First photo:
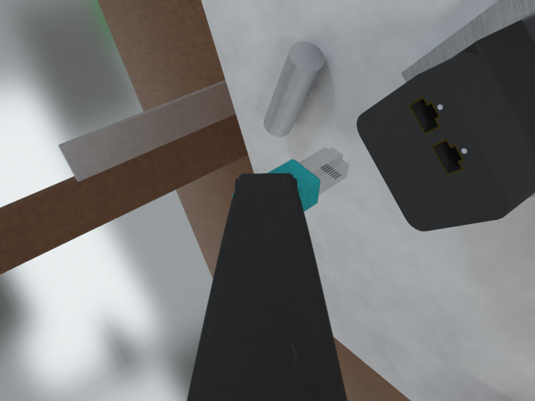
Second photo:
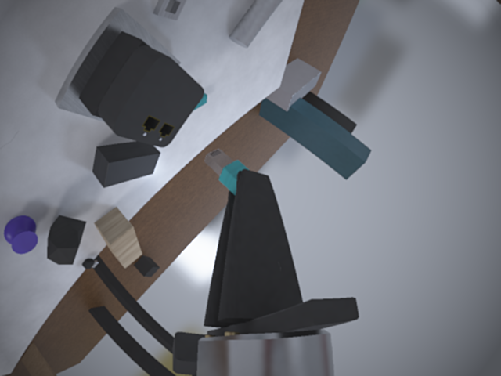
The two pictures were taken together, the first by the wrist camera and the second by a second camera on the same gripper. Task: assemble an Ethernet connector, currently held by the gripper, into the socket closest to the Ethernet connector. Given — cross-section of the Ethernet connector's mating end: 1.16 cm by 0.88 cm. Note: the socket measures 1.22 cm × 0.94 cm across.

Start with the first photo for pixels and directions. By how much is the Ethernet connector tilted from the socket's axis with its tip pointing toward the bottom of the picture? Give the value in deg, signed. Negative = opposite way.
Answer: -2
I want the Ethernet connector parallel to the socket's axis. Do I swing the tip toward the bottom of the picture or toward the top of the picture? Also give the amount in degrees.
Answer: down, 2°
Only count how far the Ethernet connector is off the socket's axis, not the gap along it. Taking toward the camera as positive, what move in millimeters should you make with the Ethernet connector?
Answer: 5.9 mm
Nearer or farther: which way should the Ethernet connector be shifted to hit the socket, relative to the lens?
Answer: Nearer
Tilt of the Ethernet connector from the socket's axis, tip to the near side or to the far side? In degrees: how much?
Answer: far side, 3°
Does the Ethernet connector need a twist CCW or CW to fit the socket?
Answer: It needs a 36° twist CW.
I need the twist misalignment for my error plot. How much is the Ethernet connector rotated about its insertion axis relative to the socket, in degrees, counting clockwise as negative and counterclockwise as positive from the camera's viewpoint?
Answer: 36°
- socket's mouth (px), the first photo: (424, 115)
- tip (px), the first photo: (336, 162)
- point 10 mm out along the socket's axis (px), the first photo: (406, 125)
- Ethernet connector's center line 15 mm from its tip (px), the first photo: (305, 180)
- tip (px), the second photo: (211, 154)
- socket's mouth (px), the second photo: (166, 129)
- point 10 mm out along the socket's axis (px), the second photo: (175, 136)
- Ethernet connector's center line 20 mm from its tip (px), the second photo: (233, 174)
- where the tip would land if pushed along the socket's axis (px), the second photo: (171, 122)
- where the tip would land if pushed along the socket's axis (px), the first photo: (413, 120)
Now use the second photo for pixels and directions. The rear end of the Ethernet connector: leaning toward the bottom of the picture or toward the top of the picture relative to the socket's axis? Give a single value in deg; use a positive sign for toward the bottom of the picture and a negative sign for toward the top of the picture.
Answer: 3
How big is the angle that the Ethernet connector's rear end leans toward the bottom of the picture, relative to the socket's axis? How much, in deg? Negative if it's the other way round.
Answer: 3
